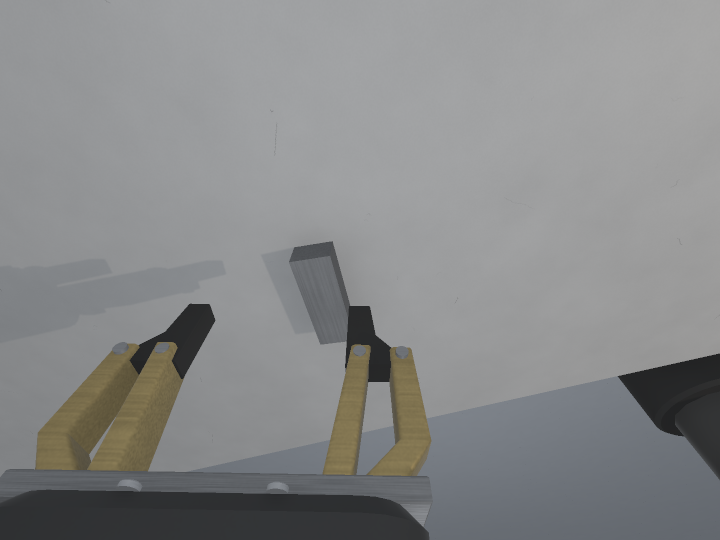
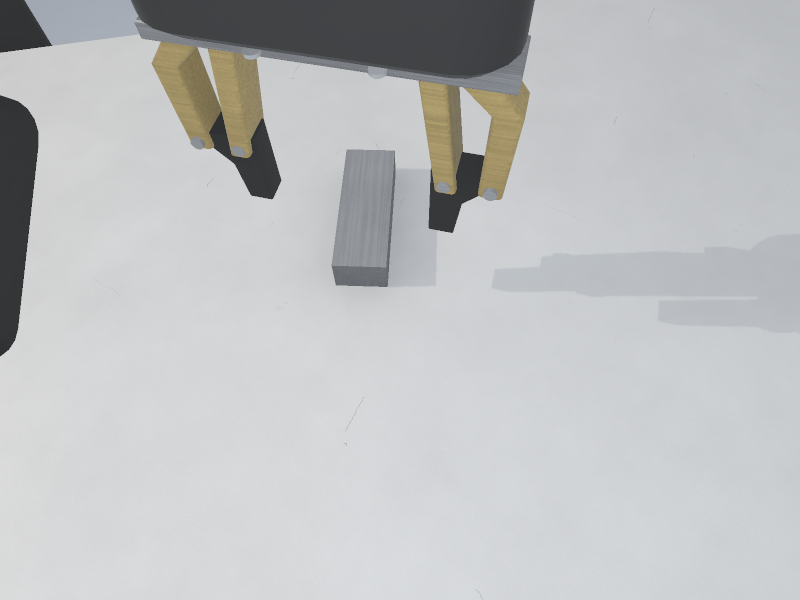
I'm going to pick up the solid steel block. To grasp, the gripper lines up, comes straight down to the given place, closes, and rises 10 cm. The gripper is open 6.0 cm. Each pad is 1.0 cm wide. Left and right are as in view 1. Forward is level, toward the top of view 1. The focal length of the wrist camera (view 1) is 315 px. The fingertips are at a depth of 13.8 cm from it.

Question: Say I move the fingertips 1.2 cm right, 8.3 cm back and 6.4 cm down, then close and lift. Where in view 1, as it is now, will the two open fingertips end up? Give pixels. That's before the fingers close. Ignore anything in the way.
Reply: [291, 336] and [370, 337]

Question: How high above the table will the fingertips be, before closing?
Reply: 0.7 cm

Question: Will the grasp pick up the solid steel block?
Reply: No
